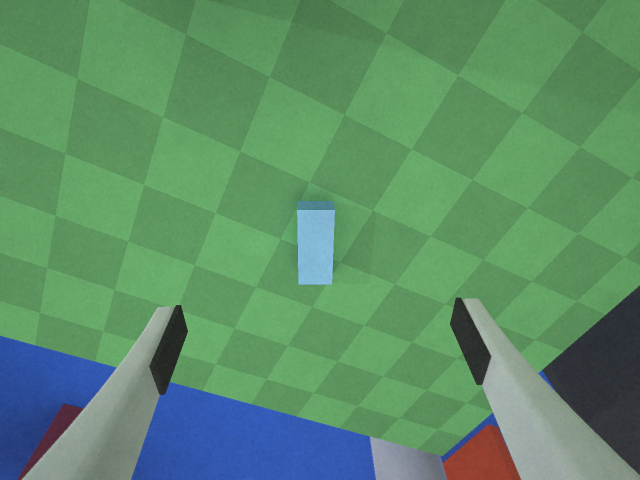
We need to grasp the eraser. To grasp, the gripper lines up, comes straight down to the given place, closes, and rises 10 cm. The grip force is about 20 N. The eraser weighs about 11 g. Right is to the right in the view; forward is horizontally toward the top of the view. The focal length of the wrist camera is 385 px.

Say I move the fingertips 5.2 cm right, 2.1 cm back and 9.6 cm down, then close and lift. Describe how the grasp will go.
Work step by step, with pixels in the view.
Open fingertips: (318, 232) and (479, 229)
Their height above the table: 0.4 cm
Way in: a finger hits the eraser at (318, 247).
Answer: A finger hits the eraser on the way in.

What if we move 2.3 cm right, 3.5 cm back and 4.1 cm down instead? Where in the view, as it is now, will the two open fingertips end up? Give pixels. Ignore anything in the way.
(264, 311) and (457, 306)

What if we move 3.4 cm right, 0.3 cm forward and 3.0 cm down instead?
(282, 263) and (509, 257)
